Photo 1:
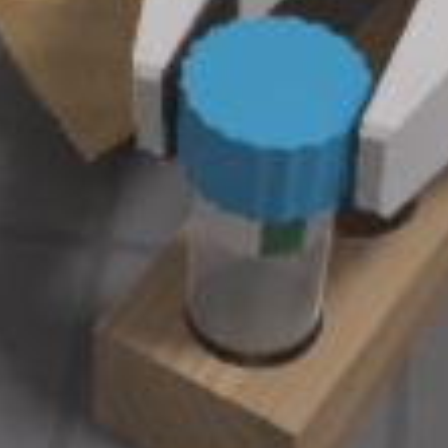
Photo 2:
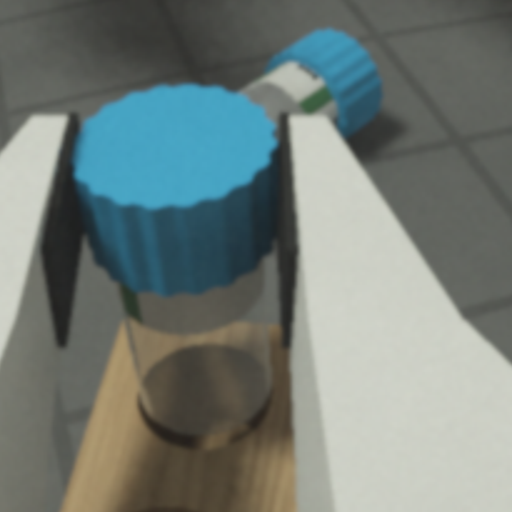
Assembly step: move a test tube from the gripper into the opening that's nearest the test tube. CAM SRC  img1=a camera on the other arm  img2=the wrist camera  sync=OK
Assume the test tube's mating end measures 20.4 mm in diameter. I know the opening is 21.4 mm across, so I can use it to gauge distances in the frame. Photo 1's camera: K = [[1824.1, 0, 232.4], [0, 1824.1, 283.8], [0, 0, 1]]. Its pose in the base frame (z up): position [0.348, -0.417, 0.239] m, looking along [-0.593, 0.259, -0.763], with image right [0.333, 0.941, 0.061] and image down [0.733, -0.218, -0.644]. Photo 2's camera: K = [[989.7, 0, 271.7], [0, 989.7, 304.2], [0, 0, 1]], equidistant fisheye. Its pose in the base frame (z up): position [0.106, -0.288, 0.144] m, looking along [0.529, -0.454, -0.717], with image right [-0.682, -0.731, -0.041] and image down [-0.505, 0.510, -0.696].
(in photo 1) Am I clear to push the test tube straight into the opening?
Yes. It's lined up and straight, so guide it straight in.
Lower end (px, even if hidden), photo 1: (253, 303)
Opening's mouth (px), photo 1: (253, 313)
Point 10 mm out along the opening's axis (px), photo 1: (258, 271)
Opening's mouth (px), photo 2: (204, 394)
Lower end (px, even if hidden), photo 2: (205, 386)
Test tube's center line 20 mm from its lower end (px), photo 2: (192, 294)
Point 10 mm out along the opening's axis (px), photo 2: (198, 352)
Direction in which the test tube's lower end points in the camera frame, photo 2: [0.04, 0.70, 0.71]
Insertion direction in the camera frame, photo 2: [0.04, 0.70, 0.72]
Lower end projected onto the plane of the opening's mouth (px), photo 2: (206, 394)
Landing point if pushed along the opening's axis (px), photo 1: (252, 312)
